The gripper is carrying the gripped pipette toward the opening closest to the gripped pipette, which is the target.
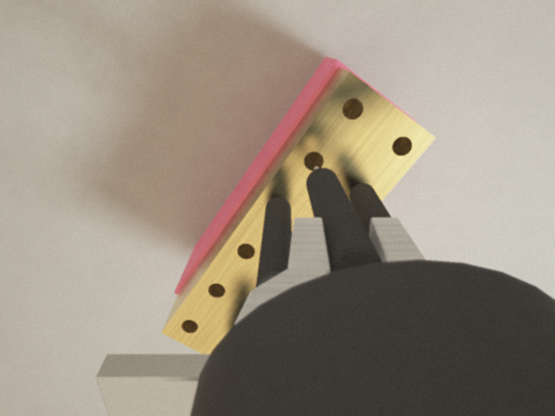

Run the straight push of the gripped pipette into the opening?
Yes. It's lined up and straight, so guide it straight in.
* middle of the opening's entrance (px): (313, 161)
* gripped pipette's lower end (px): (316, 168)
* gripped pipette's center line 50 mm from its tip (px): (329, 201)
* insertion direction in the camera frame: [0.00, -0.39, 0.92]
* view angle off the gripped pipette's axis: 16°
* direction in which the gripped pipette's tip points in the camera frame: [-0.03, -0.36, 0.93]
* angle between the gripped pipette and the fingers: 7°
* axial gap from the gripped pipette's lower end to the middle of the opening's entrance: 12.4 mm
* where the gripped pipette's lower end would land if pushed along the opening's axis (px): (314, 161)
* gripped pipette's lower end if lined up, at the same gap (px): (315, 168)
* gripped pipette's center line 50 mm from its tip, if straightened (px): (325, 204)
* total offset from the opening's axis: 0.5 mm
